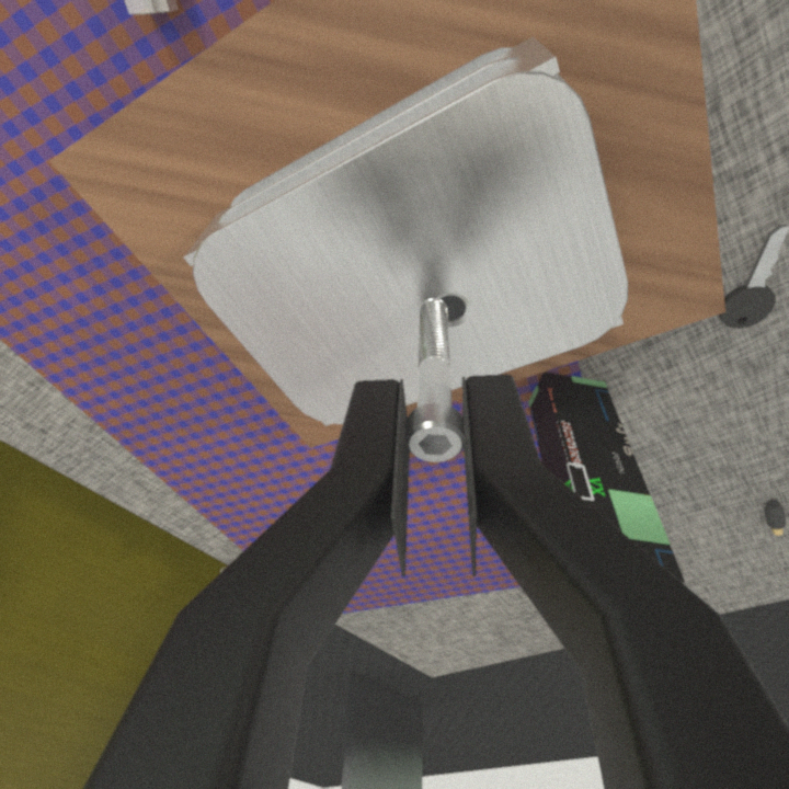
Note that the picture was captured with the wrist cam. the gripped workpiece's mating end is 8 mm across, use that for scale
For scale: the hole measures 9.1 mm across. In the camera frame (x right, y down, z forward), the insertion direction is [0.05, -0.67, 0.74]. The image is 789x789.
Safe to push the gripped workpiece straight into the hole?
No. Shift the gripped workpiece 4.9 mm right and 1.9 mm away from the camera. Then guide it straight in.
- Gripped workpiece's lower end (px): [433, 309]
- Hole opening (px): [450, 310]
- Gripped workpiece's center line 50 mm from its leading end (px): [435, 440]
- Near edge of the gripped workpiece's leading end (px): [432, 297]
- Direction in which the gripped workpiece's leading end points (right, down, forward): [0.05, -0.67, 0.74]
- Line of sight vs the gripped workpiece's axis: 33 degrees
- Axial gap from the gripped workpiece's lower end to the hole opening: 2.2 mm
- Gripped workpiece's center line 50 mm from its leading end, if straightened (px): [435, 440]
